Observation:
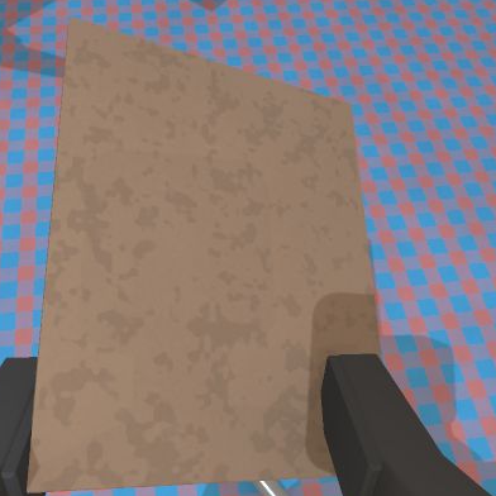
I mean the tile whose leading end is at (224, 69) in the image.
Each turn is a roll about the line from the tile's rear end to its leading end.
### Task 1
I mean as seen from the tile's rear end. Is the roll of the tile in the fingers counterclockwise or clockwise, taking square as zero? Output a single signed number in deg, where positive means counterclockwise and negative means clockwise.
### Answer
-21

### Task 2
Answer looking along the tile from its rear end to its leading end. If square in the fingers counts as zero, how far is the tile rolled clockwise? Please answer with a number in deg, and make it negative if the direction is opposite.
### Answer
21

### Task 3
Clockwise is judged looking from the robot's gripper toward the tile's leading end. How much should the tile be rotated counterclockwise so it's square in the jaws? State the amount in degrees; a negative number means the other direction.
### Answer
21

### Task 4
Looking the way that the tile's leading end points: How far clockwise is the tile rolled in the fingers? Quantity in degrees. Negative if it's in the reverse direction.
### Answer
21
